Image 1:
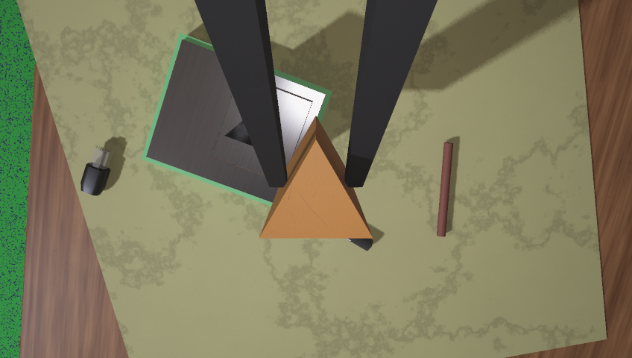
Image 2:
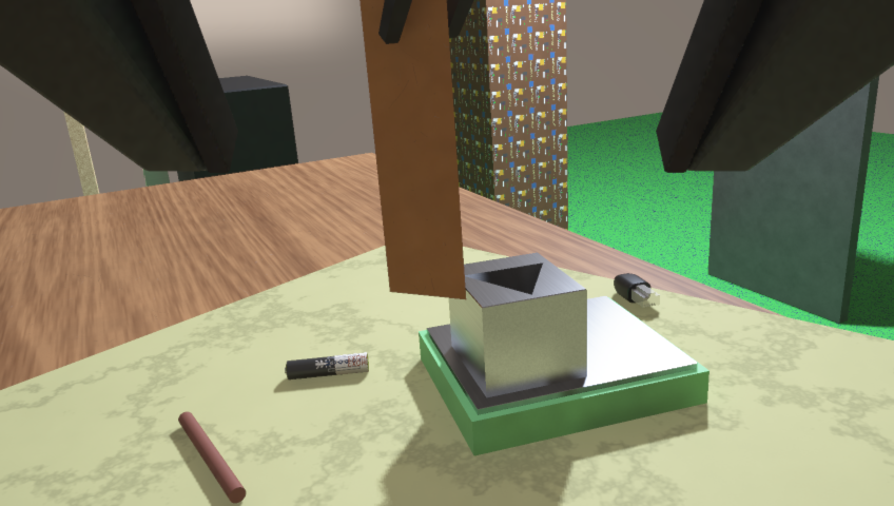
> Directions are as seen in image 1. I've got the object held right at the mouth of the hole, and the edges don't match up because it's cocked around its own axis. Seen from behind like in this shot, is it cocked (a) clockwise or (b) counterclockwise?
b

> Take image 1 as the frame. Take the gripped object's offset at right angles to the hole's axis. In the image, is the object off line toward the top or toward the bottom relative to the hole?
Toward the bottom

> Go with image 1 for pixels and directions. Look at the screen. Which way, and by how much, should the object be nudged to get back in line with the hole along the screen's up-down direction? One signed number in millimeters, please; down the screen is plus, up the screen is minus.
-12 mm

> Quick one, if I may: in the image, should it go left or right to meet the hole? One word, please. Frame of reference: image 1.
left

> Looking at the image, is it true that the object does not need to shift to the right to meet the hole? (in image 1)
Yes

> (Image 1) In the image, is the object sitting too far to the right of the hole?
Yes
